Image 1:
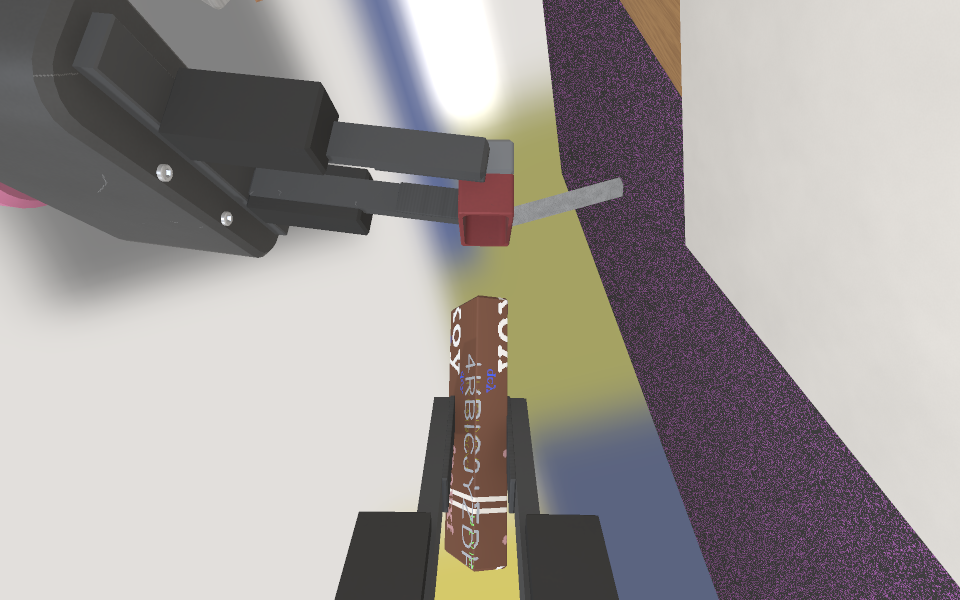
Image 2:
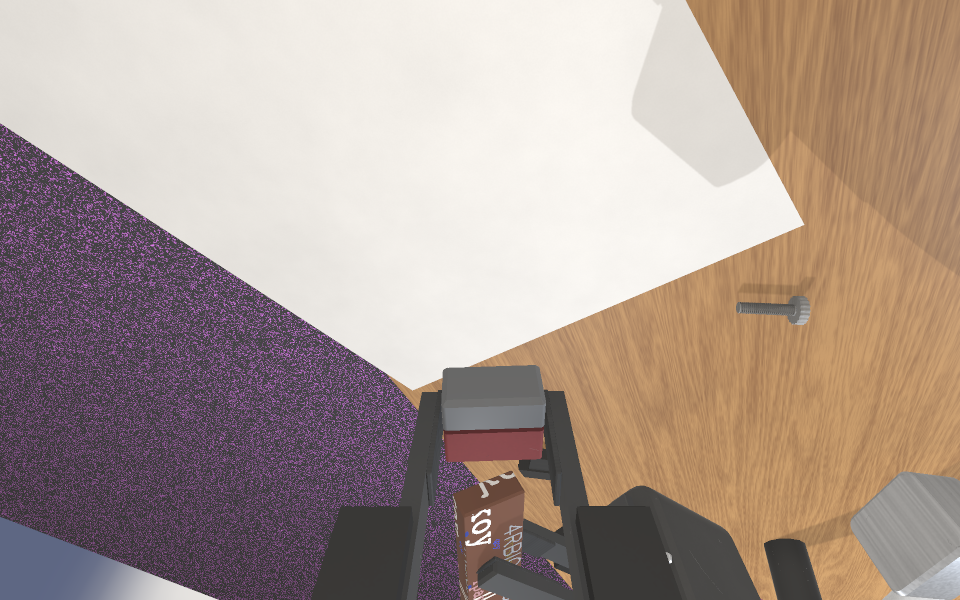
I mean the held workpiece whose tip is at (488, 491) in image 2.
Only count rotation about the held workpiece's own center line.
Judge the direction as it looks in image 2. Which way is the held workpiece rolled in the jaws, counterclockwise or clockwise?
counterclockwise
